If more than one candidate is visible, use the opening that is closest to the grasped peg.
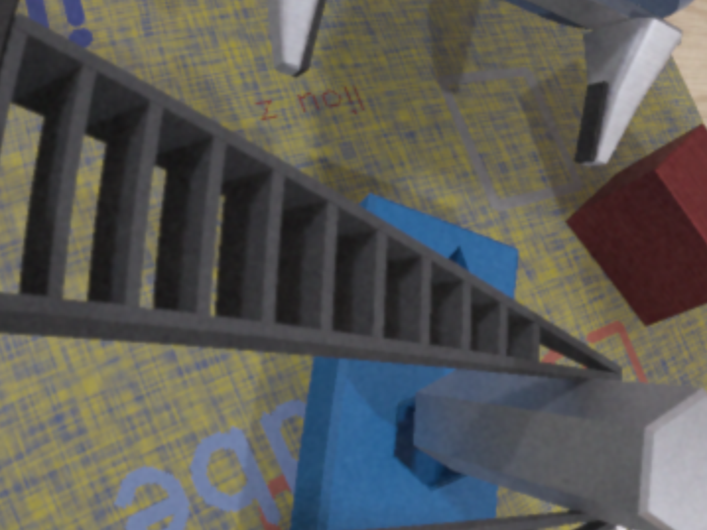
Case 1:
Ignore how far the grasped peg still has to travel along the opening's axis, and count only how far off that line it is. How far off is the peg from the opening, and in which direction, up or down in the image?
3.0 mm up

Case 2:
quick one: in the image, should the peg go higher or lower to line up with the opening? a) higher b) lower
b

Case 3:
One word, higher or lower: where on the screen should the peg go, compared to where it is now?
lower

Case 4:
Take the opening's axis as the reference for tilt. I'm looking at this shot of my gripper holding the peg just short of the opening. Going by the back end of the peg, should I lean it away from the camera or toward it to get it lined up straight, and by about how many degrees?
Away from the camera, 9°

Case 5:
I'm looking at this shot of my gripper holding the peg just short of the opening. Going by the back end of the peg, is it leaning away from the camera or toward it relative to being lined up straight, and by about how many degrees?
Toward the camera, 9°

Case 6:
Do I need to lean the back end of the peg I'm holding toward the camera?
No.

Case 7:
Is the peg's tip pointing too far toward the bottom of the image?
No

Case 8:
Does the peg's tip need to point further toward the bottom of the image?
Yes

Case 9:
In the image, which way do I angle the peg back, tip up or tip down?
Tip down

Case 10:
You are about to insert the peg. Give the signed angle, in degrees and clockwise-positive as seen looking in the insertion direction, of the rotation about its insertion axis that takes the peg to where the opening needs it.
+11°

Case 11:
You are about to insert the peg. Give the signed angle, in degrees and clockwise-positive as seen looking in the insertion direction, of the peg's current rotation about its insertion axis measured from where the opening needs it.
-11°

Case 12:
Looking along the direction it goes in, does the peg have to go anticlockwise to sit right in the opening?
No
